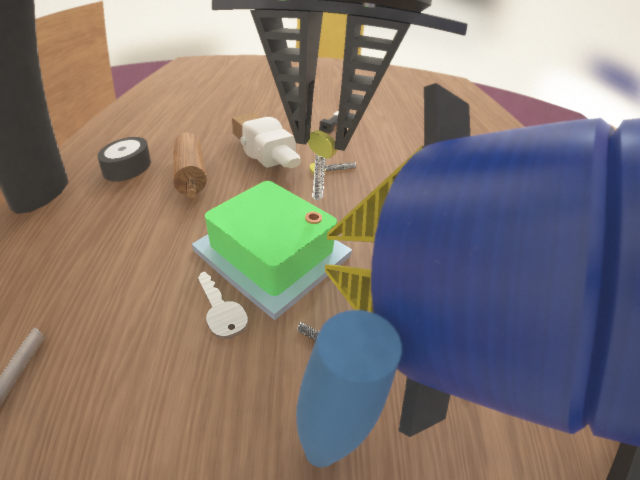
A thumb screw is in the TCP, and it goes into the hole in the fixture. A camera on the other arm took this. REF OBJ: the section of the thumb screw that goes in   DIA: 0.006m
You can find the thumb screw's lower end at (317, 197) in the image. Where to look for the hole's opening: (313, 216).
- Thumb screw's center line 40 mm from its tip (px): (322, 140)
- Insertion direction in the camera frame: [-0.08, 0.74, 0.67]
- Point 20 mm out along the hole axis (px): (315, 189)
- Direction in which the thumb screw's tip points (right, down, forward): [-0.07, 0.66, 0.75]
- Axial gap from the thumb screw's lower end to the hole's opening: 10.6 mm
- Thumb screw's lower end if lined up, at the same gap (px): (314, 202)
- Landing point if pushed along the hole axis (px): (316, 211)

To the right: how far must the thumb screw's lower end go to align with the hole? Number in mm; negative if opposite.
-1.2

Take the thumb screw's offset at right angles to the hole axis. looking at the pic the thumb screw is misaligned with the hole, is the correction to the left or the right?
to the left

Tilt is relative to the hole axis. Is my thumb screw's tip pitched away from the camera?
Yes.

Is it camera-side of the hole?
No.
